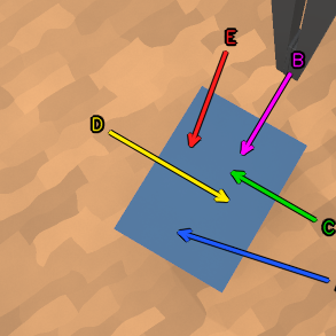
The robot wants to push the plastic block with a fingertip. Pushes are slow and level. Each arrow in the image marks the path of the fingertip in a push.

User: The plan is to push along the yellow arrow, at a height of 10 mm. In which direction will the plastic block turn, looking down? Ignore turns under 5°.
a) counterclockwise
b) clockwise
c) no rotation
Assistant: c
